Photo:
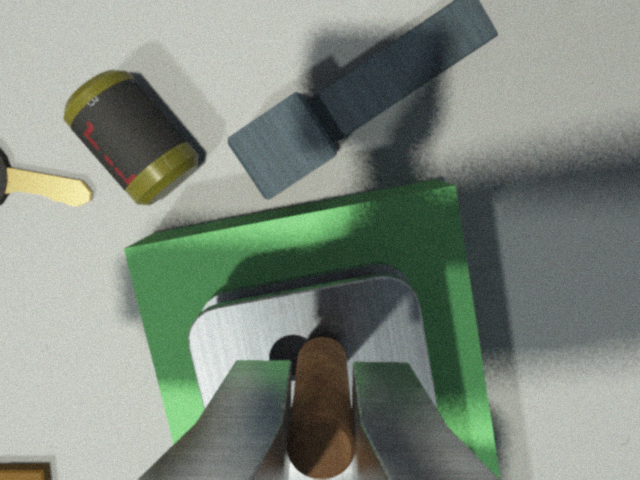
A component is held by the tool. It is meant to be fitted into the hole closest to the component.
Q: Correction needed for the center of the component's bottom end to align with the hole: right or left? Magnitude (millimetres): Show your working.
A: Tip at [322, 359], hole at [293, 358]
Gap along the axis ≈ 2.6 mm
Pushed straight in, it lands at [322, 355]
Its miss has a component of 28.6 px right
Scale that way ≈ 4.55 px/mm
Offset = 28.6 / 4.55 = 6.3 mm
Answer: 6.3 mm left
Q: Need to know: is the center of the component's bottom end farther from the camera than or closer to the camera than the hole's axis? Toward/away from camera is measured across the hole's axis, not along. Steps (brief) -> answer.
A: Tip at [322, 359], hole at [293, 358]
Gap along the axis ≈ 2.6 mm
Pushed straight in, it lands at [322, 355]
Its miss has a component of 5.3 px closer to the camera
Scale that way ≈ 4.32 px/mm
Offset = 5.3 / 4.32 = 1.2 mm
Answer: Closer
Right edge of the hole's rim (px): [317, 359]
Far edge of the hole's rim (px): [291, 380]
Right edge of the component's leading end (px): [343, 361]
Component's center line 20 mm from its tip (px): [321, 400]
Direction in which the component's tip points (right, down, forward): [0.01, -0.17, 0.99]
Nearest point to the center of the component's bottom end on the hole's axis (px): [292, 362]
